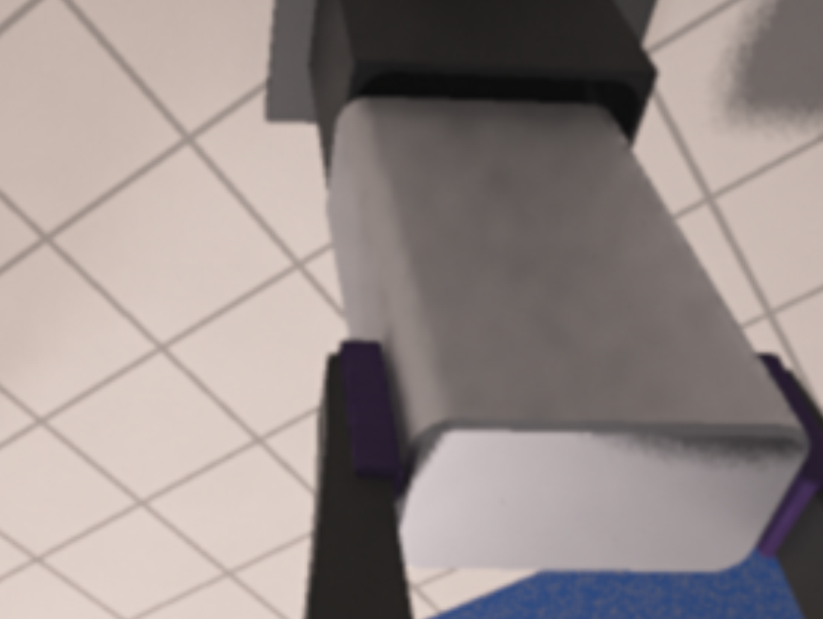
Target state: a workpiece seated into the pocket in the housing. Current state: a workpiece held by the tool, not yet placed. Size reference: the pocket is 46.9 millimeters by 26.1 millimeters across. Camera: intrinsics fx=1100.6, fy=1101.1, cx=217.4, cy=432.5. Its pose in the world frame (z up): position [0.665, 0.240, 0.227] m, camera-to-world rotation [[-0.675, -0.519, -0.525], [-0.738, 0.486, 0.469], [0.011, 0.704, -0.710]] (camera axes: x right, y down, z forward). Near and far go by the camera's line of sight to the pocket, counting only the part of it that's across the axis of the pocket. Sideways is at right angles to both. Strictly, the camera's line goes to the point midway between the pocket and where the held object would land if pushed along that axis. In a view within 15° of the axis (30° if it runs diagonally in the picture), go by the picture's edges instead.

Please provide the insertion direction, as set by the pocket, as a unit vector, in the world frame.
[0.00, 0.00, -1.00]

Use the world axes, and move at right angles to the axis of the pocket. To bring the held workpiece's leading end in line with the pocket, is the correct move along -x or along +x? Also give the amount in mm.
-x, 0.8 mm

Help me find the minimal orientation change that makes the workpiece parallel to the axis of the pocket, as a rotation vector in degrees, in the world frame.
[-2, -1, 0]

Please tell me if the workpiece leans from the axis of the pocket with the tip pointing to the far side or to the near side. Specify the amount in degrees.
far side, 1°

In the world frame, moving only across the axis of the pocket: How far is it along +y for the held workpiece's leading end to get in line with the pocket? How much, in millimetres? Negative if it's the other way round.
-4.4

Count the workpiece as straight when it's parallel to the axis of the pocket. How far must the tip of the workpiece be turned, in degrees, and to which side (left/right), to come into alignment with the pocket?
2 degrees, right

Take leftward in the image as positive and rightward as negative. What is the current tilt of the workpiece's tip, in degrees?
2°
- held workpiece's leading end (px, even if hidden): (464, 167)
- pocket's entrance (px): (487, 148)
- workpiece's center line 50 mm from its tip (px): (534, 353)
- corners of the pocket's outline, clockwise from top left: (360, 69), (648, 81), (601, 218), (339, 208)
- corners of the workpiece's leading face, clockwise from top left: (344, 99), (612, 108), (574, 230), (327, 223)
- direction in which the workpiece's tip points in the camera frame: [-0.03, -0.68, 0.73]
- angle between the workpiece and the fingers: 2°
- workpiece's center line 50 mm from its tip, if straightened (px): (527, 362)
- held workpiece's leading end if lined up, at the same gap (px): (489, 155)
